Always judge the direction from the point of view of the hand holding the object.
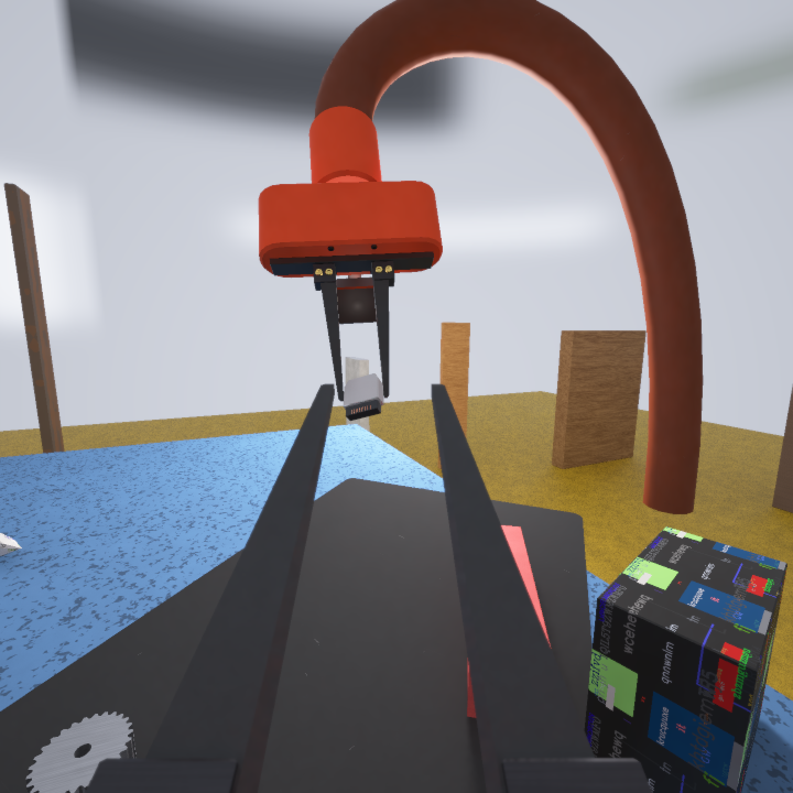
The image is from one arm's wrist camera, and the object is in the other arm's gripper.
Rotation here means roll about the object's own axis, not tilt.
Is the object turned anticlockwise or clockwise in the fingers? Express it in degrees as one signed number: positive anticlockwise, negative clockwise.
-24
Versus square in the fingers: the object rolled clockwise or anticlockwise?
Clockwise
